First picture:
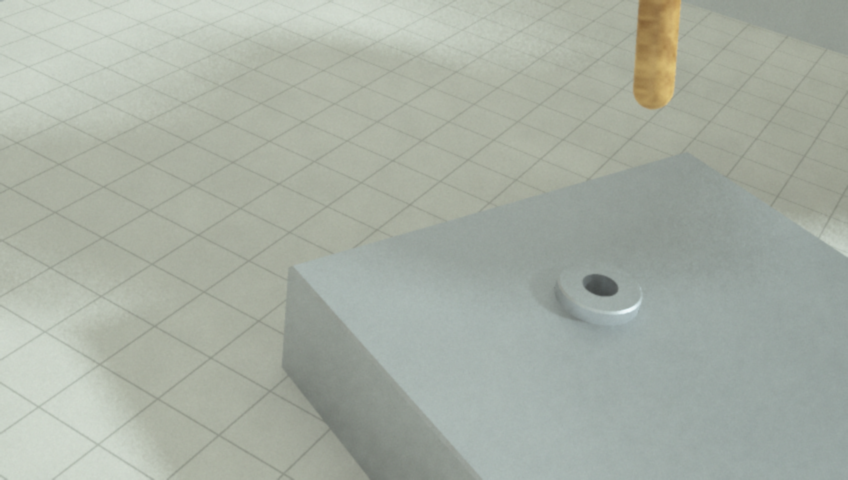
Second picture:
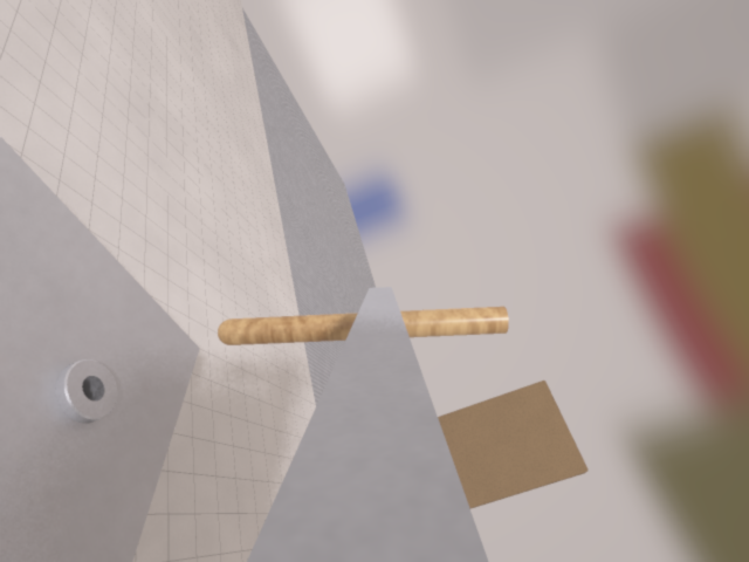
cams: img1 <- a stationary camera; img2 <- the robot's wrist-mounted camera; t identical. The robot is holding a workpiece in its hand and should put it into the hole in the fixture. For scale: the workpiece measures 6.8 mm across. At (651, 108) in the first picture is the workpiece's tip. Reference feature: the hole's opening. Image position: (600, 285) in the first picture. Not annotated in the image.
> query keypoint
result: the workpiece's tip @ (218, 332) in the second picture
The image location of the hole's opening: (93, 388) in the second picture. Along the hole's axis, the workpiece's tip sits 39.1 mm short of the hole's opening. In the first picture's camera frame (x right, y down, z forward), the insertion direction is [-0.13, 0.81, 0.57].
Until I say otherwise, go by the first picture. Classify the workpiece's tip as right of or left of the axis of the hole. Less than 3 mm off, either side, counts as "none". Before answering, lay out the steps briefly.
Tip at (651, 108), hole at (600, 285)
Gap along the axis ≈ 39.1 mm
Pushed straight in, it lands at (600, 289)
Its miss has a component of 1.1 px right
Scale that way ≈ 5.28 px/mm
Offset = 1.1 / 5.28 = 0.2 mm
Final answer: none
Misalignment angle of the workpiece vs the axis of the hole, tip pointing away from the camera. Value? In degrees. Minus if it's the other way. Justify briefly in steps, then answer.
If it were straight, the workpiece would be seen about 65° from end-on
It's seen about 82° from end-on
Its back end leans 82 - 65 = 17° away from the camera, so its tip points toward the camera
Final answer: -17
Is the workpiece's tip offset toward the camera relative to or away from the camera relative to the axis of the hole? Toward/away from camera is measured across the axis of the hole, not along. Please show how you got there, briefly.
The first picture: tip at (651, 108), hole at (600, 285)
The second picture: tip at (218, 332), hole at (93, 388)
Let g be the gap along the axis, d the offset away from the first picture's camera, and s the offset to the right in the first picture
s ≈ 0.2 mm
In the first picture it looks 31.3 mm out along the axis: 0.82 g + 0.57 d = 31.3
In the second picture it looks -1.2 mm across the axis (down is positive): 0.95 d - 0.31 s = -1.2
Solving: g = 39.0 mm, d = -1.2 mm
Final answer: Toward
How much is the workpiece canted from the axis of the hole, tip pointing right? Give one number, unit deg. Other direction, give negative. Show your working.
Tip at (651, 108)
10 mm back along its center line: (656, 49)
If it were straight, that would be at (667, 55)
The difference has a component of 12.3 px left
At about 6.1 px/mm, that's 12.3 / 6.1 = 2.0 mm
Its back end leans asin(2.0 / 10) = 12° that way, so its tip points right
Final answer: 12
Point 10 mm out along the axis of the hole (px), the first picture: (612, 243)
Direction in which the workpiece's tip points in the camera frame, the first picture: [-0.01, 0.96, 0.27]
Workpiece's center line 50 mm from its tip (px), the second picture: (413, 323)
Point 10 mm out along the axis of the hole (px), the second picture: (124, 375)
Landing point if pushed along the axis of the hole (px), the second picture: (92, 383)
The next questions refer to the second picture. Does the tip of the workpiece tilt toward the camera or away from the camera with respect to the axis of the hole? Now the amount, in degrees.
Toward, 6°
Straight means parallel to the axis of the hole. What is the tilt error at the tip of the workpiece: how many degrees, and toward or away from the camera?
6° toward the camera
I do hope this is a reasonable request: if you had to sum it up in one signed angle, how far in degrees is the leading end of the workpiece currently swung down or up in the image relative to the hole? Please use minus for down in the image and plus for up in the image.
+19°
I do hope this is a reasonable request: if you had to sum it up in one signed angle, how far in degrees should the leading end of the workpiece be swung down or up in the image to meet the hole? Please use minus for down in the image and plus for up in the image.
-19°
